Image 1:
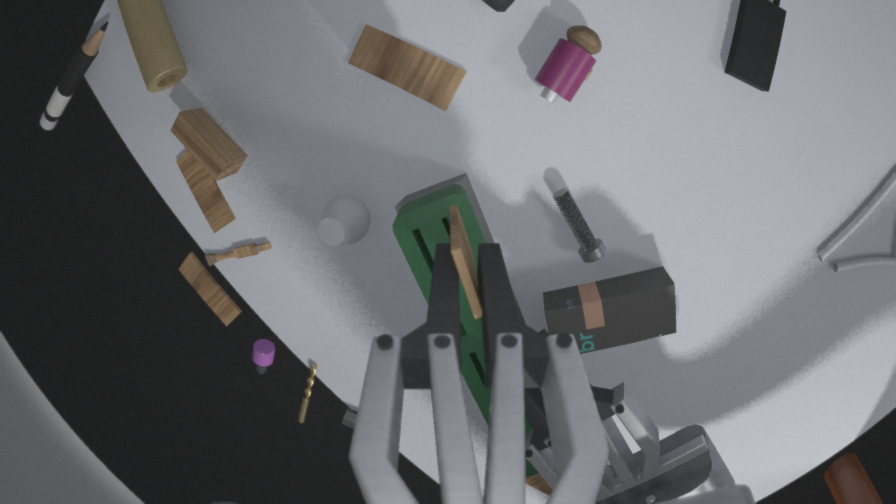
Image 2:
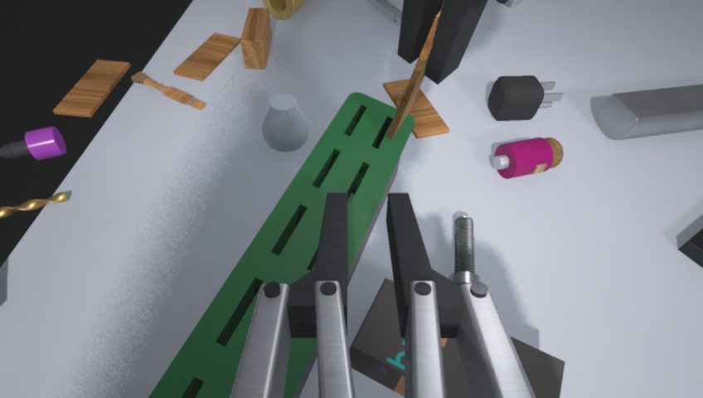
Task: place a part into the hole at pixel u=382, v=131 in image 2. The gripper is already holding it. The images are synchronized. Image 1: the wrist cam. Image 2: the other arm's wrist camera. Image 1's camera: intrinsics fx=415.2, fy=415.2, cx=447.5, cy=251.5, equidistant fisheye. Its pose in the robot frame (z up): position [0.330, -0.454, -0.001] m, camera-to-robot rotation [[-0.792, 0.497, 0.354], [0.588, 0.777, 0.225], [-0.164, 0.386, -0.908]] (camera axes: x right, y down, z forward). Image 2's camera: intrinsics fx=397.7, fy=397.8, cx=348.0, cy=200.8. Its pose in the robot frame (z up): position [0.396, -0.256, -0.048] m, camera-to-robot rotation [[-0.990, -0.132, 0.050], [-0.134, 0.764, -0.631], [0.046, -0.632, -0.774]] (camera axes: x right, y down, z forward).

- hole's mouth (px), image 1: [454, 241]
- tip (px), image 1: [461, 230]
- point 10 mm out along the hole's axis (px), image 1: [455, 248]
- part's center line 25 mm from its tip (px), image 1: [463, 247]
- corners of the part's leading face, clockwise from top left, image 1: [450, 206], [456, 204], [472, 253], [466, 255]
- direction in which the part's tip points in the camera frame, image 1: [0.00, -0.32, 0.95]
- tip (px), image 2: [397, 124]
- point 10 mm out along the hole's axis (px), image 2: [388, 117]
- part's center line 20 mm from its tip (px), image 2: [410, 93]
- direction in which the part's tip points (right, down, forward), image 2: [-0.21, 0.57, 0.79]
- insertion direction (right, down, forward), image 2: [-0.21, 0.57, 0.80]
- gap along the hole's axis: 3.8 mm
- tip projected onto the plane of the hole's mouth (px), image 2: [395, 130]
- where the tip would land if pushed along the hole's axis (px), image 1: [461, 228]

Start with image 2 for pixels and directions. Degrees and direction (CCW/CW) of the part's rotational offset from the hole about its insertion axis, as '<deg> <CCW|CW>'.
4 CW

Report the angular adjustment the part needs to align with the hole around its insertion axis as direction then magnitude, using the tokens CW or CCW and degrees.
CCW 4

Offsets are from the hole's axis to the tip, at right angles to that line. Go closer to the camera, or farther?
Closer.

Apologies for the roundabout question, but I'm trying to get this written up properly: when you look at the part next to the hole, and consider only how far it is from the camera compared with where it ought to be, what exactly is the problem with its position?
It's too far from the camera

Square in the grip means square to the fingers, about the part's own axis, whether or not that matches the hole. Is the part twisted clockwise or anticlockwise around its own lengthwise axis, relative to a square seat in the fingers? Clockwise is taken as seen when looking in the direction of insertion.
anticlockwise
